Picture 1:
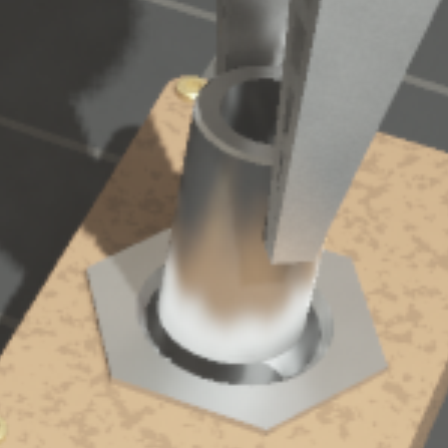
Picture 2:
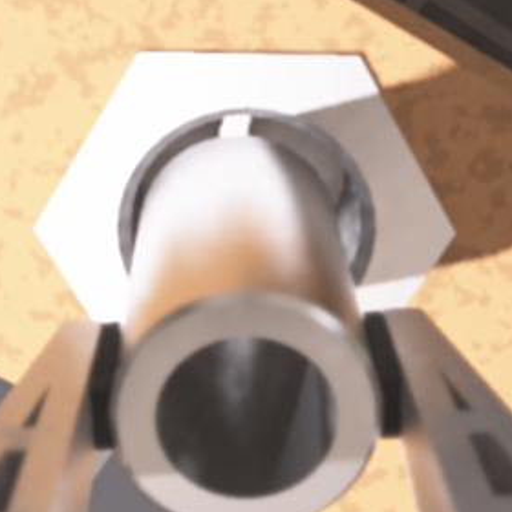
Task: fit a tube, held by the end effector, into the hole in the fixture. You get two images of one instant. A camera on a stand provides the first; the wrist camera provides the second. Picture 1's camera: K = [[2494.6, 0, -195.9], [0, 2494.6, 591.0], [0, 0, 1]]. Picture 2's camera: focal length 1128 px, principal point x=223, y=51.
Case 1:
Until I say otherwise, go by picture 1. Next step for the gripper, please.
It's lined up and straight, so slide it straight in.
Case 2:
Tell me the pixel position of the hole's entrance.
x=234, y=316
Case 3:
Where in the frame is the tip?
x=231, y=312
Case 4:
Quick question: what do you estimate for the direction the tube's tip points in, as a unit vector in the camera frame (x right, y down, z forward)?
[-0.02, 0.65, 0.76]
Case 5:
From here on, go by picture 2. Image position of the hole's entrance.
x=245, y=231
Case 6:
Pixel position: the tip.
x=238, y=228
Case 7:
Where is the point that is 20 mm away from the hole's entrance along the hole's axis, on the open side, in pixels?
x=249, y=296
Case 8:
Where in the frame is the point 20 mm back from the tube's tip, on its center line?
x=241, y=294
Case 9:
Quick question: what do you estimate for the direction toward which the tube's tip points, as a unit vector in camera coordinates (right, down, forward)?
[0.00, -0.25, 0.97]
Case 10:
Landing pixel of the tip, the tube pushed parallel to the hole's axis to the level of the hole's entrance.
x=238, y=222
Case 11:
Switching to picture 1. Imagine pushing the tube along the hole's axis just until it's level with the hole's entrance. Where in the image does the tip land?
x=229, y=320
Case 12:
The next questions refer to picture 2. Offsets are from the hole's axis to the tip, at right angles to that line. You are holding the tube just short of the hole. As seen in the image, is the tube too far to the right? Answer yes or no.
No
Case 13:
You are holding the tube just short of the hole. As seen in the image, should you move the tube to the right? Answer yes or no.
Yes
